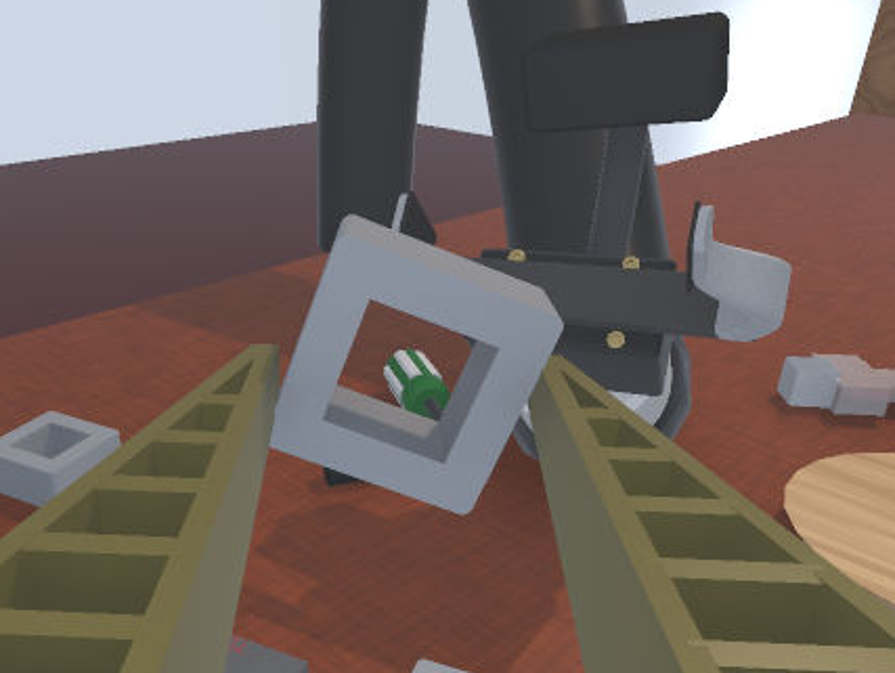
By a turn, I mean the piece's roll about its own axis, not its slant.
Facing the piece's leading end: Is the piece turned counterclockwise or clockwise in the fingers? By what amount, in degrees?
19.2 deg counterclockwise

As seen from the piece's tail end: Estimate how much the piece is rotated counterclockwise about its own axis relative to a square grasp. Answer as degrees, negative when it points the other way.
-19.2

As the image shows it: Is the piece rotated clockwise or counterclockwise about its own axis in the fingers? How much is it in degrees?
19.2 deg clockwise

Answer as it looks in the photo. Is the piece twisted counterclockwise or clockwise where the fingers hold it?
clockwise
